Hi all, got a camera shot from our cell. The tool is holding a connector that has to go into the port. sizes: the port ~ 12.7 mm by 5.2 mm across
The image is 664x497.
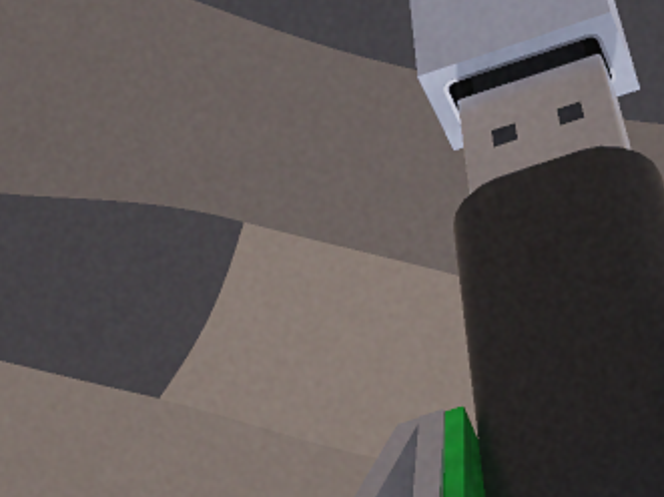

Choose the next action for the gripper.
It's lined up and straight, so guide it straight in.

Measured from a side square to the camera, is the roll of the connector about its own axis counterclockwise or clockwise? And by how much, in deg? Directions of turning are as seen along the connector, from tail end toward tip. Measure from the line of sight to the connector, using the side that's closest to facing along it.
counterclockwise, 9.2°

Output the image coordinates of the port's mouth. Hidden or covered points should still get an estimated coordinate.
(530, 82)

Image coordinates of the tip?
(536, 94)

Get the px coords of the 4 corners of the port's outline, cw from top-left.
(445, 84), (596, 34), (614, 80), (466, 129)

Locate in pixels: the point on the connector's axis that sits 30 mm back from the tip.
(600, 413)

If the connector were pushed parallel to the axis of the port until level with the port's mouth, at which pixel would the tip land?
(533, 81)

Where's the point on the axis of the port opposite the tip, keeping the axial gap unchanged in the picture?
(533, 96)

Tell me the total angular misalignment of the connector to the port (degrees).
0.2°
